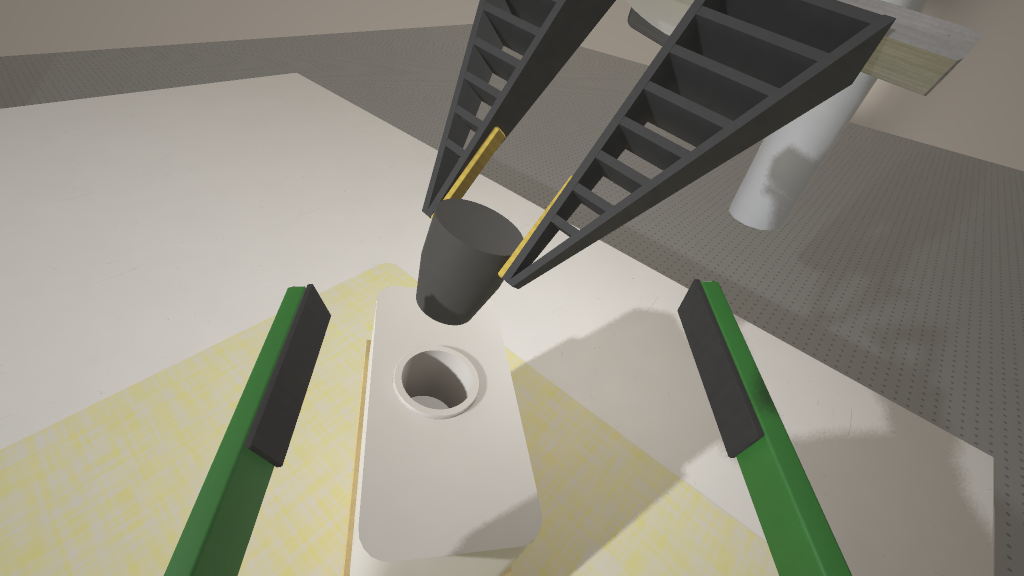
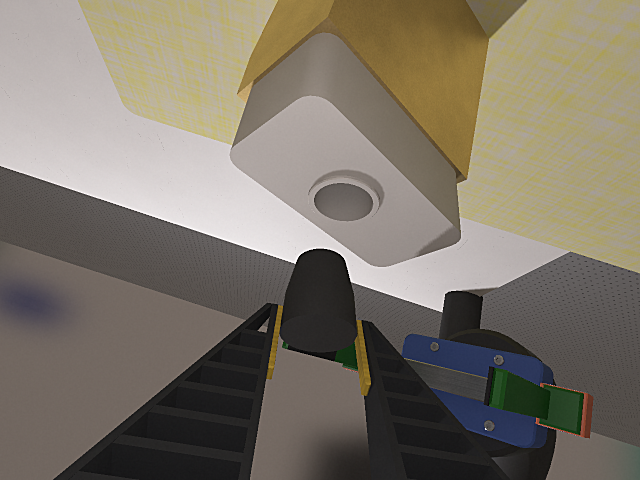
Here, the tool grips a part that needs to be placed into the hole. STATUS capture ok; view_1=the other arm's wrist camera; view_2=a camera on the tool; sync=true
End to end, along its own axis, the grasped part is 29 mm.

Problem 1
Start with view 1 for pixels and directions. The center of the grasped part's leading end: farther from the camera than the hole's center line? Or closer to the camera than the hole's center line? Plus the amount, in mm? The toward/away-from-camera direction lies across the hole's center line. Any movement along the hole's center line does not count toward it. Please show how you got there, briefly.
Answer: View 1: leading end at (445, 303), hole at (438, 378)
View 2: leading end at (321, 264), hole at (343, 203)
Let g be the gap along the axis, d the offset away from view 1's camera, and s the offset to the right in view 1
s ≈ -4.6 mm
In view 1 it looks 21.9 mm out along the axis: 0.61 g + 0.79 d + 0.02 s = 21.9
In view 2 it looks 23.5 mm out along the axis: 0.77 g - 0.56 d - 0.3 s = 23.5
Solving: g = 31.4 mm, d = 3.6 mm
So: 3.6 mm farther
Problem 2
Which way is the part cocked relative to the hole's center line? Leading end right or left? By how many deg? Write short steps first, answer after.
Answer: Leading end at (445, 303)
20 mm back along its center line: (469, 252)
If it were straight, that would be at (460, 251)
The difference has a component of 8.9 px right
At about 3.63 px/mm, that's 8.9 / 3.63 = 2.5 mm
Its back end leans asin(2.5 / 20) = 7° that way, so its leading end points left
So: 7° left
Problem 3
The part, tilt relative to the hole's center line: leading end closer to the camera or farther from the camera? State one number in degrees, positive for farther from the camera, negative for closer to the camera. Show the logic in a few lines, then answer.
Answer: Leading end at (445, 303)
20 mm back along its center line: (469, 252)
If it were straight, that would be at (460, 251)
The difference has a component of 2.7 px farther from the camera
At about 2.04 px/mm, that's 2.7 / 2.04 = 1.3 mm
Its back end leans asin(1.3 / 20) = 4° that way, so its leading end points closer to the camera
So: -4
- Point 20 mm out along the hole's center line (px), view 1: (450, 339)
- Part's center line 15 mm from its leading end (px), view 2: (319, 298)
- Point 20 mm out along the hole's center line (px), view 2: (339, 242)
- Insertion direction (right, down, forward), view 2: [0.12, -0.82, 0.56]
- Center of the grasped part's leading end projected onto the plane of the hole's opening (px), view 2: (329, 200)
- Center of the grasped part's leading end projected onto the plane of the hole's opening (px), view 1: (427, 366)
